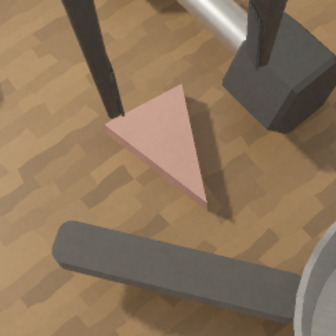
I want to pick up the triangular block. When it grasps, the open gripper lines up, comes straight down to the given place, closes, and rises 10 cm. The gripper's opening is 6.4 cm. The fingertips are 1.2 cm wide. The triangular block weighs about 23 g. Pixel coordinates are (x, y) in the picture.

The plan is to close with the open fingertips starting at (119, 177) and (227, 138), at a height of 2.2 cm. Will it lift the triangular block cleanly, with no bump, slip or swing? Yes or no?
No
